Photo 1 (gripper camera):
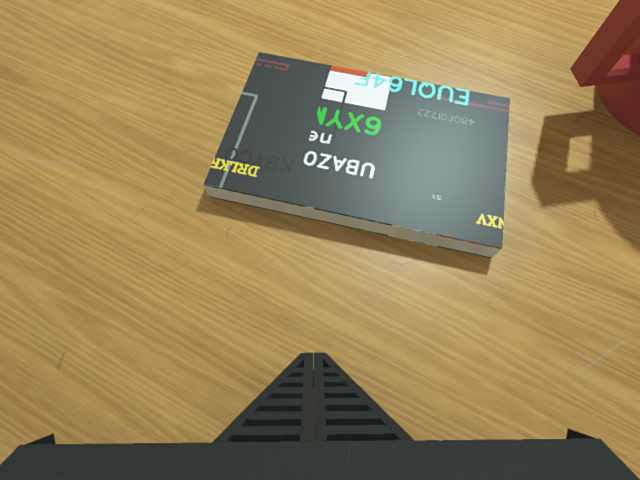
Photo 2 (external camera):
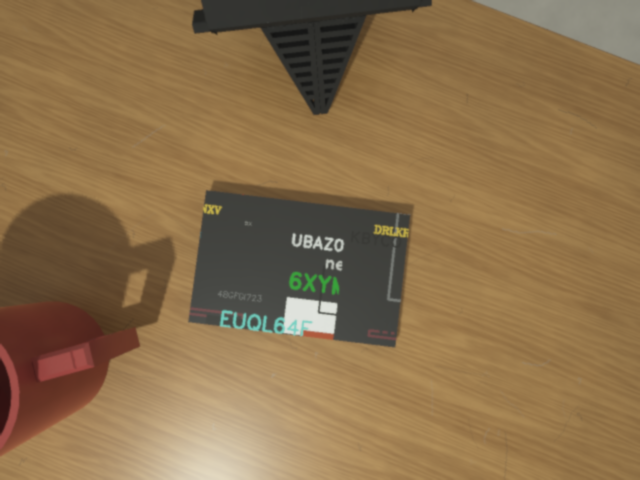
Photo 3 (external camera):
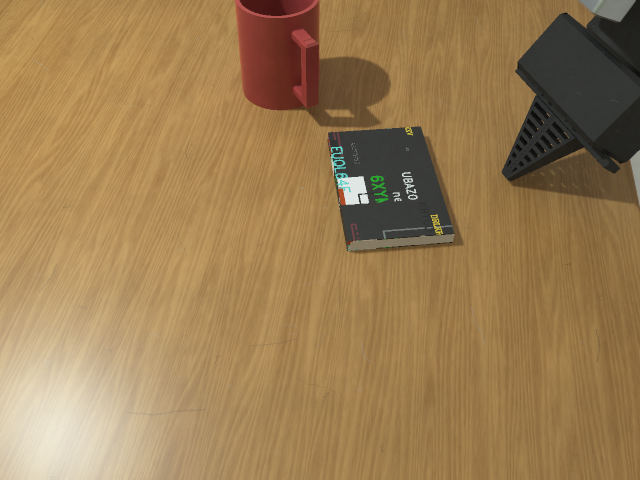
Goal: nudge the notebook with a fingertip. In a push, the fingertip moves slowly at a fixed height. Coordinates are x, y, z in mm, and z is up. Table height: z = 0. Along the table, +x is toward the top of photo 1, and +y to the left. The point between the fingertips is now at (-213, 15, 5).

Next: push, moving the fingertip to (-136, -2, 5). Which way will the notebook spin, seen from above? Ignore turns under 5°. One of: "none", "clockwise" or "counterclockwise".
none

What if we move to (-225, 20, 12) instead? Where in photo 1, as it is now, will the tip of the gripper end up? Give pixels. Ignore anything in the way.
(299, 394)
